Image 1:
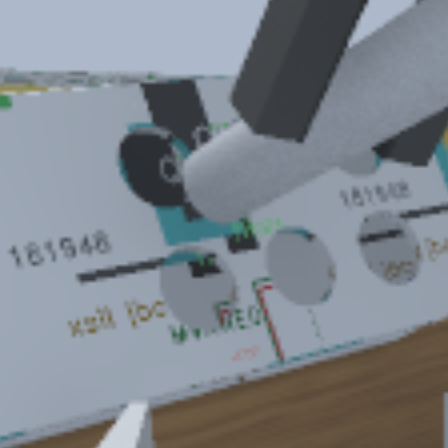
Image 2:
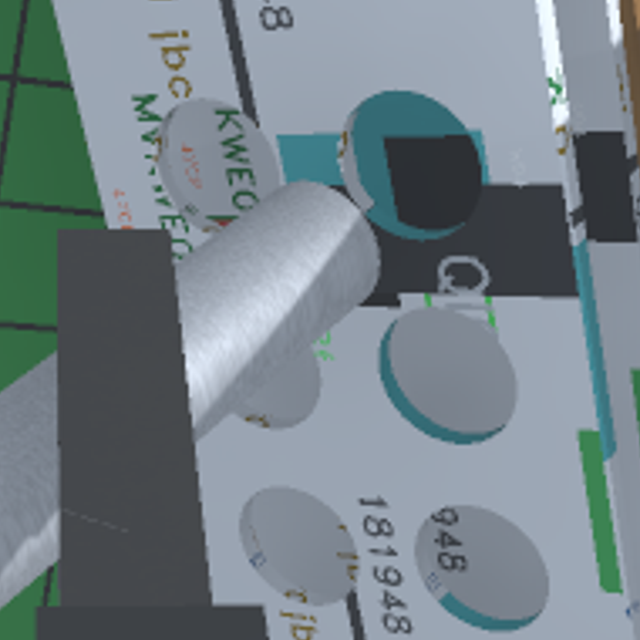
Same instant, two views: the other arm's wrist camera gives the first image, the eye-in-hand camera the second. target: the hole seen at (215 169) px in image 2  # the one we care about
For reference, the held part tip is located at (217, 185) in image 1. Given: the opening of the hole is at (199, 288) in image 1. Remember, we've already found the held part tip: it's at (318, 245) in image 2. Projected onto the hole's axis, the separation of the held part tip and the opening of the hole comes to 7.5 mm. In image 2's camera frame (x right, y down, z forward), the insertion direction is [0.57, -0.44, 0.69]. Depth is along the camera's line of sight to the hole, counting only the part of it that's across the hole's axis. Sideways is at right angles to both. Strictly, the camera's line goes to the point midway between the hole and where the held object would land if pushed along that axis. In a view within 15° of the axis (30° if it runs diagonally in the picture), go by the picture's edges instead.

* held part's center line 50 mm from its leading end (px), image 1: (413, 67)
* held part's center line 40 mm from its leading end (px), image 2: (72, 440)
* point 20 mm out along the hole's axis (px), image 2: (109, 241)
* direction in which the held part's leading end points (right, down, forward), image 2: [0.61, -0.48, 0.64]
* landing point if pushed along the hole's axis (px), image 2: (354, 217)
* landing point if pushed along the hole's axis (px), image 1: (197, 201)

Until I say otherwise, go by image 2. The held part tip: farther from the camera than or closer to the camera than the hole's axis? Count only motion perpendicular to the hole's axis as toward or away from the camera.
closer

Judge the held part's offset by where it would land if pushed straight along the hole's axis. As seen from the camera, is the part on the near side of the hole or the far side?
near

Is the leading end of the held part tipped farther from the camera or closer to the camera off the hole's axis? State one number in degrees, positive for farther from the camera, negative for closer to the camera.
-4

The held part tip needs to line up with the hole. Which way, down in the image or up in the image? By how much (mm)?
up, 12.7 mm

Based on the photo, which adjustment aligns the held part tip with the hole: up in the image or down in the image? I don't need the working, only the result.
up

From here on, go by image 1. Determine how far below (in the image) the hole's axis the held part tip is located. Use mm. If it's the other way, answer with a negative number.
-12.9
